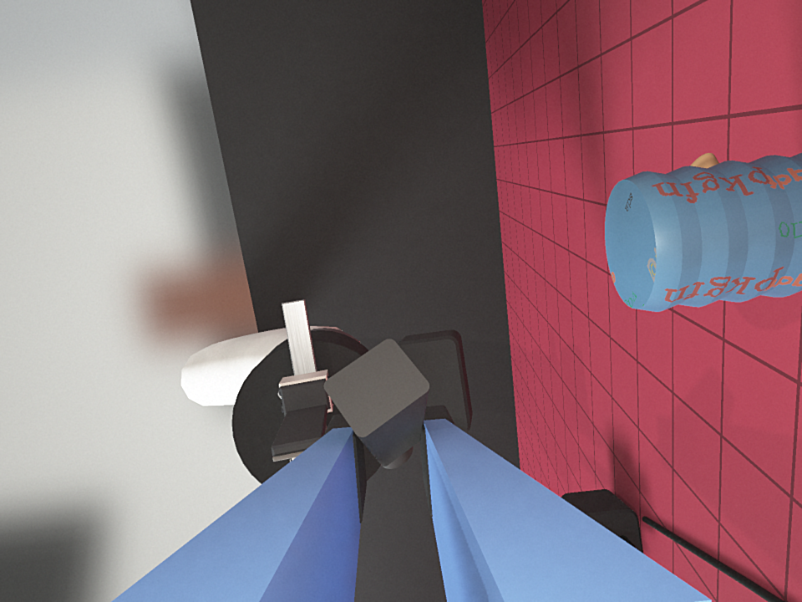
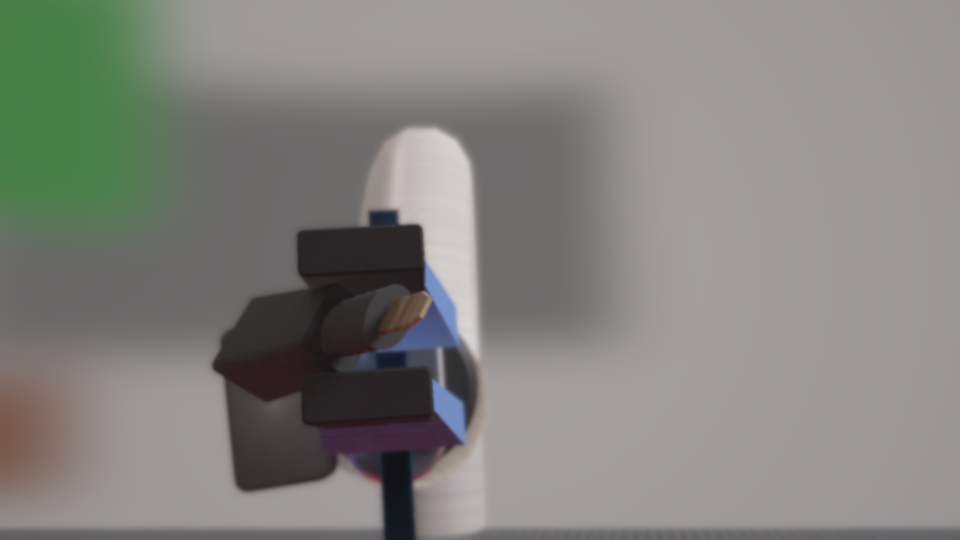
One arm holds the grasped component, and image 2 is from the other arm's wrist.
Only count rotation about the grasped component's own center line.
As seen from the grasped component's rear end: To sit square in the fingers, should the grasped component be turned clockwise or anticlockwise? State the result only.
clockwise

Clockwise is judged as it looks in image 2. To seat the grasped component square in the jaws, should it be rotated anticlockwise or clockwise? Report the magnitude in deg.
anticlockwise, 31 deg

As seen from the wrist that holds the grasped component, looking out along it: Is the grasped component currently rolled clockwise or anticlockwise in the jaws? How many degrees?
anticlockwise, 31 deg

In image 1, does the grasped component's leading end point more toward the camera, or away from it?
away

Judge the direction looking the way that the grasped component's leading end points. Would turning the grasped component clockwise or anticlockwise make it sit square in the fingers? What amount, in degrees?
clockwise, 31 deg
